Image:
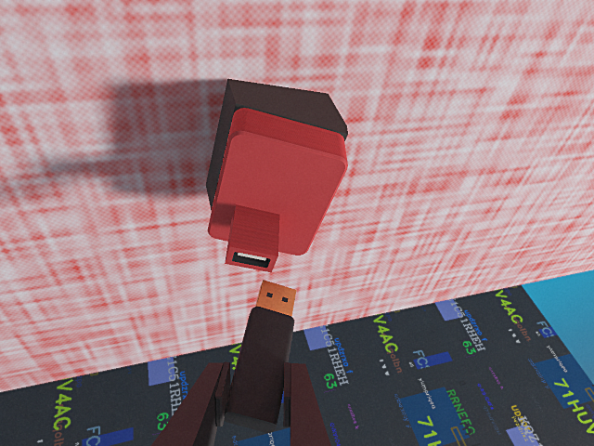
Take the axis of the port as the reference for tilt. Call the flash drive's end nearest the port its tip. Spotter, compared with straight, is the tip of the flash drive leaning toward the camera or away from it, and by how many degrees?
Away from the camera, 2°
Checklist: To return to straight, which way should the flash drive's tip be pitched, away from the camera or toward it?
The tip should be pitched 2° toward the camera.
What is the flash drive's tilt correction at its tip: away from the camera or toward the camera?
The tip needs 2° toward the camera.
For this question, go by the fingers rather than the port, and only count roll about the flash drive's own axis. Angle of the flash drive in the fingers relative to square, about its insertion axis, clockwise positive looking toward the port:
+16°
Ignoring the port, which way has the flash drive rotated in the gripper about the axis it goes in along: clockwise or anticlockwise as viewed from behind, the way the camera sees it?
clockwise
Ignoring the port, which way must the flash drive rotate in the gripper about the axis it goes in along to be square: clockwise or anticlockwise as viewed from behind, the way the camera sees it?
anticlockwise
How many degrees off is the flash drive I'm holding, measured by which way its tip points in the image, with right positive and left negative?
8°
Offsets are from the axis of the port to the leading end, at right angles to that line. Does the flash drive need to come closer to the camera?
Yes.
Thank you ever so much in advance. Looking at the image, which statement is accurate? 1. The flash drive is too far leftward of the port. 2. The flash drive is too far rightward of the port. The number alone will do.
2
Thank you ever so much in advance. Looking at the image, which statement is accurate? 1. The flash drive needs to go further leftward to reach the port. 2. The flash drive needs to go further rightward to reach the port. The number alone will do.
1
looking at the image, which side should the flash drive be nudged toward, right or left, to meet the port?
left
